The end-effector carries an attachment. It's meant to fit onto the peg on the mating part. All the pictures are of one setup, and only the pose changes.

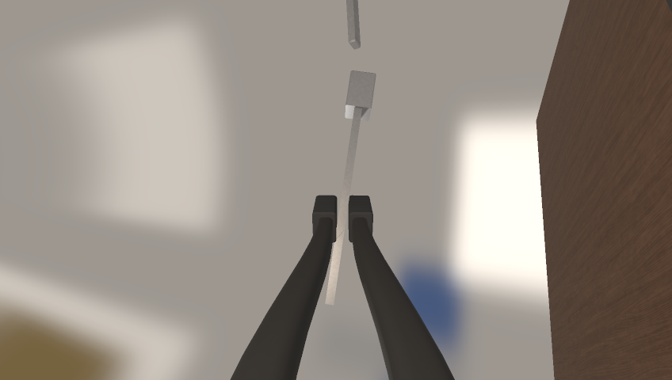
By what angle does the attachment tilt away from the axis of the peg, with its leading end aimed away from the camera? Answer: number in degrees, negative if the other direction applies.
1
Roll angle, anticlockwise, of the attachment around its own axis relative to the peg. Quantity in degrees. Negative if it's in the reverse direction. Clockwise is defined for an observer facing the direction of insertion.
-26
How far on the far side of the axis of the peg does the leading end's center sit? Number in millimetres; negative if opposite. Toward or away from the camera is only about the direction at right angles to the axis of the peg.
5
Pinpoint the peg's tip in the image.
x=354, y=45

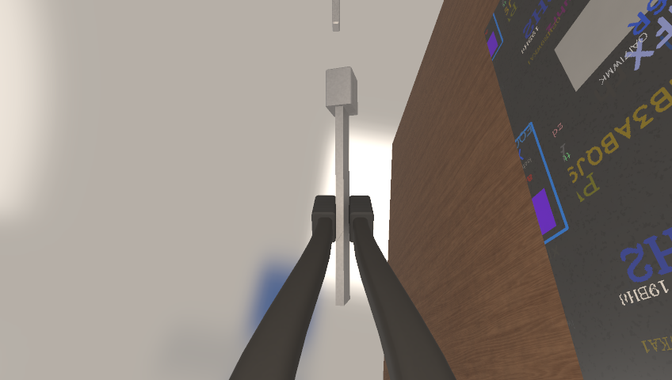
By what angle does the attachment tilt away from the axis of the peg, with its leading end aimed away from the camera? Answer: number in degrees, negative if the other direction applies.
-3
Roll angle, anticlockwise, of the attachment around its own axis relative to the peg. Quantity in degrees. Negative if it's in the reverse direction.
13
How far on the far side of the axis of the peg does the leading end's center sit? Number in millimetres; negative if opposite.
0
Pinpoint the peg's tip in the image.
x=335, y=27

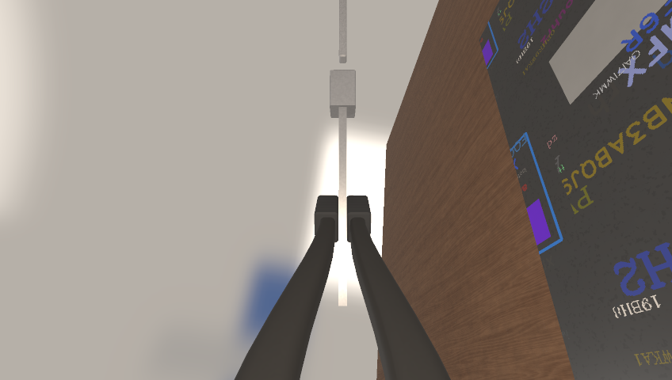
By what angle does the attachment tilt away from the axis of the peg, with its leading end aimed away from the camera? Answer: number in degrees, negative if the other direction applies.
0
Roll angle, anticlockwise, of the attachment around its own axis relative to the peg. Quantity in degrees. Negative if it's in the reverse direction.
0
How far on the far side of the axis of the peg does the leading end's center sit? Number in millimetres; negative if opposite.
0
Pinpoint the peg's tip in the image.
x=342, y=59

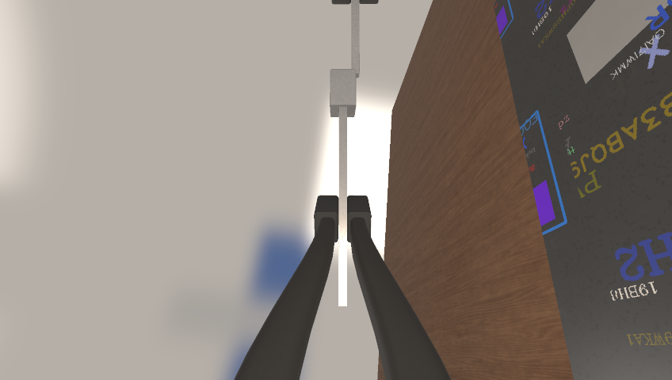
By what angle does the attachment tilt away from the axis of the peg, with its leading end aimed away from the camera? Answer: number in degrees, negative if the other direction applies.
5
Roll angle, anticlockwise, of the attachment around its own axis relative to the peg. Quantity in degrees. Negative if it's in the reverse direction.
-2
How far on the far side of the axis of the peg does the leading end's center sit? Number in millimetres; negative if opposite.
-1
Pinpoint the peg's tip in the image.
x=355, y=75

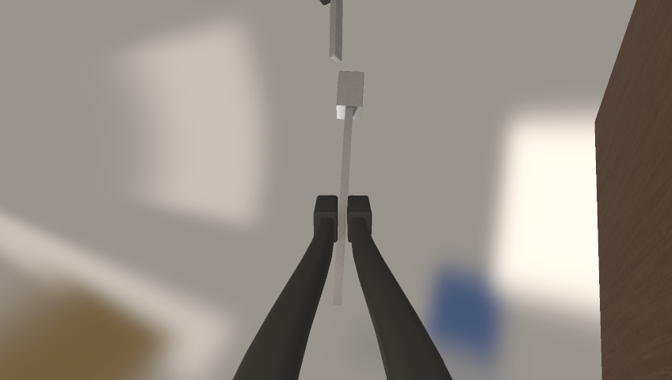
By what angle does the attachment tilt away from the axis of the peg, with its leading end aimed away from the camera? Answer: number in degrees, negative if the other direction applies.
1
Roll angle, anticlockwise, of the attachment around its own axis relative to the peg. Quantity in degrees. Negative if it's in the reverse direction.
-32
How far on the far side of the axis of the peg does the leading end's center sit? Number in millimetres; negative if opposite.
-2
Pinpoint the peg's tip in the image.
x=335, y=59

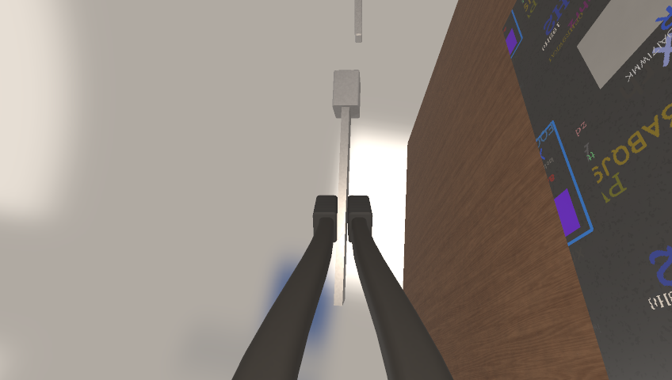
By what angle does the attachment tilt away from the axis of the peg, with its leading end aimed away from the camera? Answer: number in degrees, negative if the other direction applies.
0
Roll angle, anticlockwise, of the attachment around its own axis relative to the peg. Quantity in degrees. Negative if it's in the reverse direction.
1
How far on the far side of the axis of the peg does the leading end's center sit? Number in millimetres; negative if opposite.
-2
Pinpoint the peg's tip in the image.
x=358, y=39

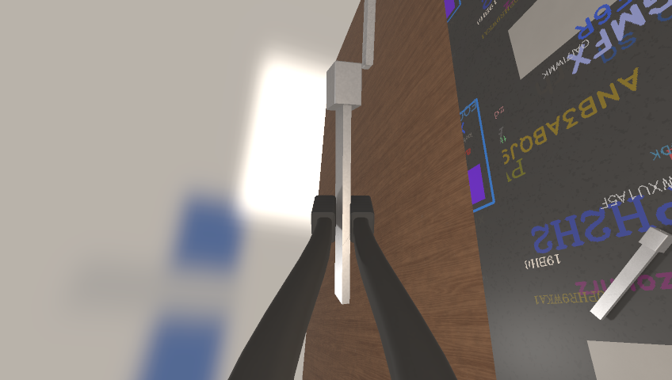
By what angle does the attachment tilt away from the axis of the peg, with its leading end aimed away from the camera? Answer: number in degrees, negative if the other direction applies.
-1
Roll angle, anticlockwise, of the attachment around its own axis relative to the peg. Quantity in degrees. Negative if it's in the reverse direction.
-5
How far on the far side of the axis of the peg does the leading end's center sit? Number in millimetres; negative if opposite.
-4
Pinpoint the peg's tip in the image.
x=367, y=67

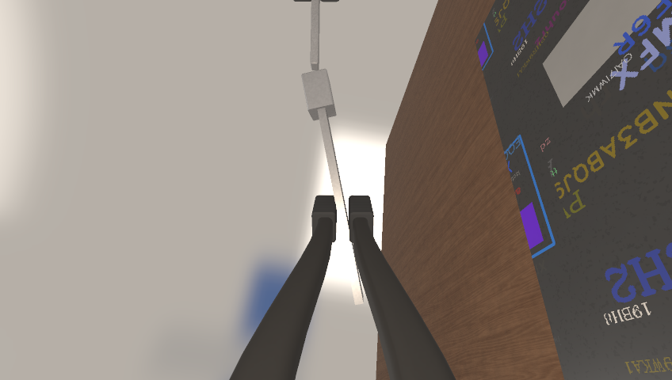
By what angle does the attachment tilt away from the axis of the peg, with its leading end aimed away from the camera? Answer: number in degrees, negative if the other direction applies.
-1
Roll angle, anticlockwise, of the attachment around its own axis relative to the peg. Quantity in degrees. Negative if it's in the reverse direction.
4
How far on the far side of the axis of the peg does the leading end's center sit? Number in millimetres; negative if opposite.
1
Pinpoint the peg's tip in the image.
x=314, y=67
